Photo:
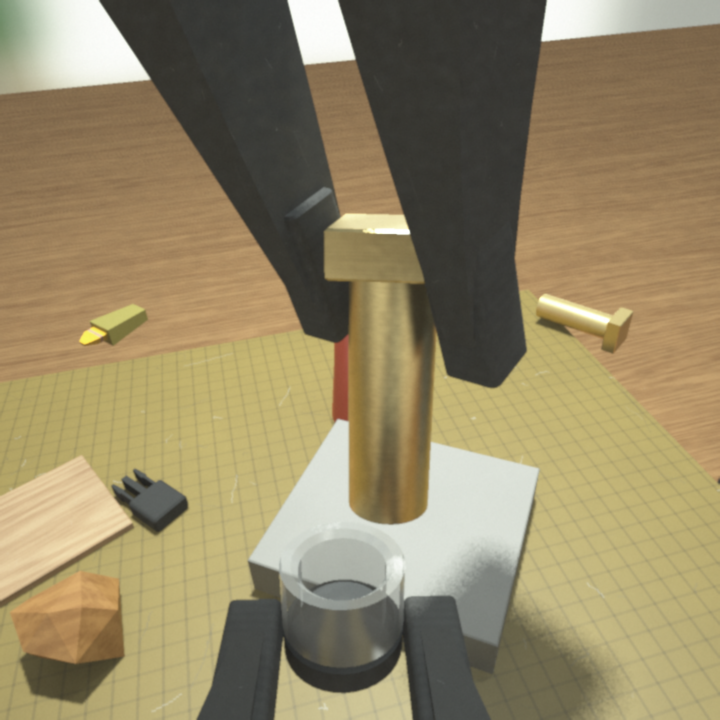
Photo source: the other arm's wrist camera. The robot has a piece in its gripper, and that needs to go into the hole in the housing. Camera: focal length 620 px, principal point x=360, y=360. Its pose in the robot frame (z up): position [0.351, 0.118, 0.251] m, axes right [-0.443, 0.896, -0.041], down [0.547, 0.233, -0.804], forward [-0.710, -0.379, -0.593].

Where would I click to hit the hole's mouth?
x=342, y=561

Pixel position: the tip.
x=388, y=501

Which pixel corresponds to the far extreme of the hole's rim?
x=343, y=532

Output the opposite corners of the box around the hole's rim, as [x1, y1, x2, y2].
[297, 532, 386, 595]

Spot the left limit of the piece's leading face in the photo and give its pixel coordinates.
x=348, y=501

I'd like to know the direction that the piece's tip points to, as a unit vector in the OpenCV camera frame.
[-0.01, 0.94, 0.34]

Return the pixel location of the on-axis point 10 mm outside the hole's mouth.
x=341, y=522

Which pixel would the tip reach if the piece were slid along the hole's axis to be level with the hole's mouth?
x=387, y=529

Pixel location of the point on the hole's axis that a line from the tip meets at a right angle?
x=341, y=532

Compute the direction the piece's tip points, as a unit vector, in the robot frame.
[0.28, 0.09, -0.96]

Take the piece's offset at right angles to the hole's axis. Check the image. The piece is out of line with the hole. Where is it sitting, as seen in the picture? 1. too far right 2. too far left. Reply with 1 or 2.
1

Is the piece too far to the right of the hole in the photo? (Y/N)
Y

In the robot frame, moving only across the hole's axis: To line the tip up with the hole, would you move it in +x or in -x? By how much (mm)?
+x, 13 mm

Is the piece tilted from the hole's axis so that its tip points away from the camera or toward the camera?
toward

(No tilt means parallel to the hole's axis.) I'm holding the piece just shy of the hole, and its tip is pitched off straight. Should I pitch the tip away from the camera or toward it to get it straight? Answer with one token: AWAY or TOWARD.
AWAY

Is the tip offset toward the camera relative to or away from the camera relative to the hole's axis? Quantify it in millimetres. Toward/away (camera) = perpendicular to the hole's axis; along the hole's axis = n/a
away, 10 mm

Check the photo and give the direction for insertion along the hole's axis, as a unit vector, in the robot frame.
[0.22, 0.06, -0.97]
